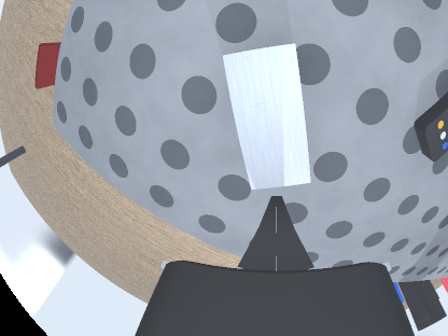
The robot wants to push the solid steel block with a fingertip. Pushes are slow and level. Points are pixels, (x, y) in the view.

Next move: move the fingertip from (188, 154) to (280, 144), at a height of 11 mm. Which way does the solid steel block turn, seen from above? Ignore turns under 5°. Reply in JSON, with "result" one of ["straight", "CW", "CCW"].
{"result": "CCW"}

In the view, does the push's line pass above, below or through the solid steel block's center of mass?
Below it

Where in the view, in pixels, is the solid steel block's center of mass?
(271, 120)
